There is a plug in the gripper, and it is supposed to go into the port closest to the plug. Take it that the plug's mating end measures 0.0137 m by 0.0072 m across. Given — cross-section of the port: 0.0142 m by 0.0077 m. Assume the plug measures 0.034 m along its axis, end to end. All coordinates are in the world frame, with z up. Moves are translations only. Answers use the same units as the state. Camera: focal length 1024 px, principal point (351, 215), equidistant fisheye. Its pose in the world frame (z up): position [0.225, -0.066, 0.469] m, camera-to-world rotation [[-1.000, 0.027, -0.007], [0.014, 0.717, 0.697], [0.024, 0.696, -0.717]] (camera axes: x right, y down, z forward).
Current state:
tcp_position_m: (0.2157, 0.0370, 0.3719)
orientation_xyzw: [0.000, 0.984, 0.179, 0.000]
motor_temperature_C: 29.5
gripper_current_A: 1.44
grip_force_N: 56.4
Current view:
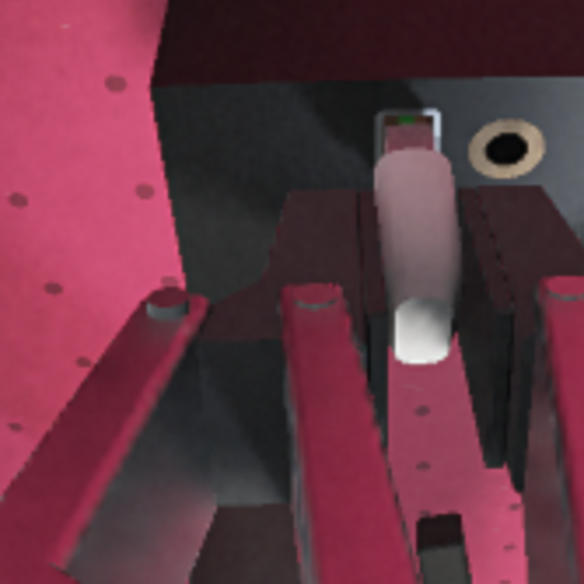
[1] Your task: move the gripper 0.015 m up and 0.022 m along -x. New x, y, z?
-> (0.1937, 0.0370, 0.3869)
